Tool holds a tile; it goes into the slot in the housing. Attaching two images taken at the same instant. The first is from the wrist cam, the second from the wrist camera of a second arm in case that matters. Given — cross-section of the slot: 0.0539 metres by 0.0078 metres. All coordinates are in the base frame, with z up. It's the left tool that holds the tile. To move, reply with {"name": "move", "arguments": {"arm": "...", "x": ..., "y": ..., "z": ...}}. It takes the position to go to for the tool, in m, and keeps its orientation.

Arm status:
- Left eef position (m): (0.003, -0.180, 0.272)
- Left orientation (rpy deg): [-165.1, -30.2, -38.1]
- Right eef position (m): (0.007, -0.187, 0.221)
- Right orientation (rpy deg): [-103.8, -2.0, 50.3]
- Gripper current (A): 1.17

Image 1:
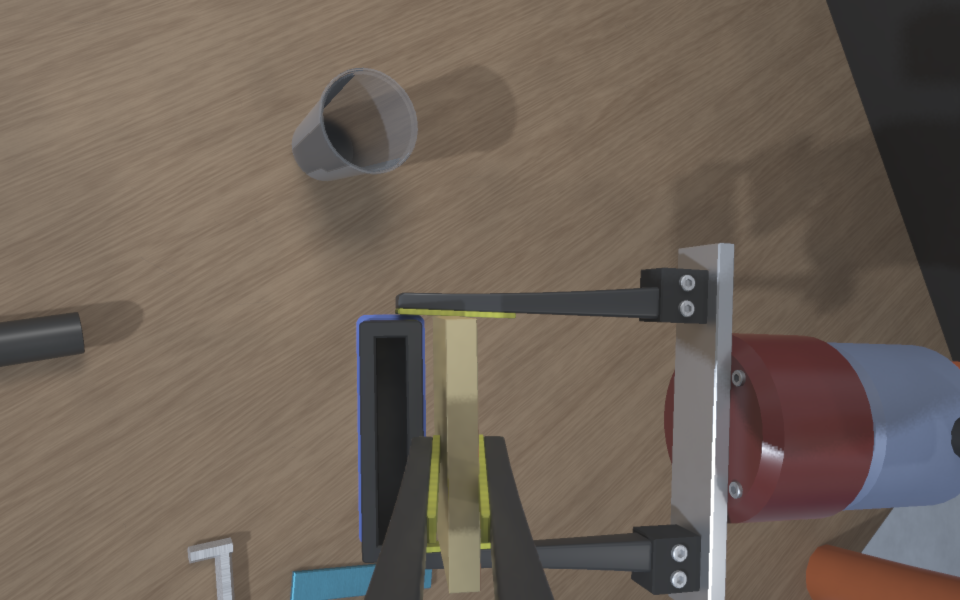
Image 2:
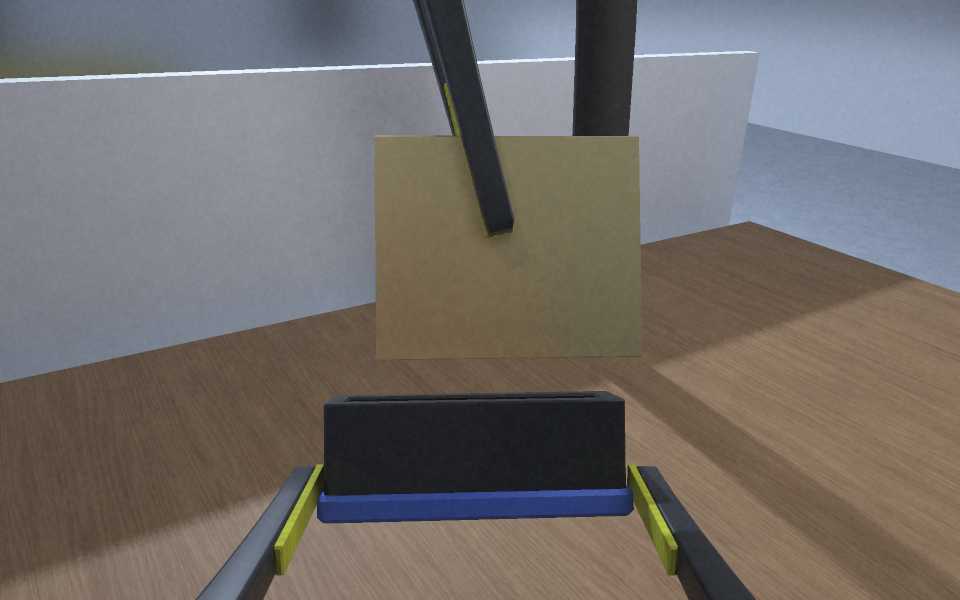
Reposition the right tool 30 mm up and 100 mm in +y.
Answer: {"name": "move", "arguments": {"arm": "right", "x": 0.007, "y": -0.087, "z": 0.251}}
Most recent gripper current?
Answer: 1.17 A
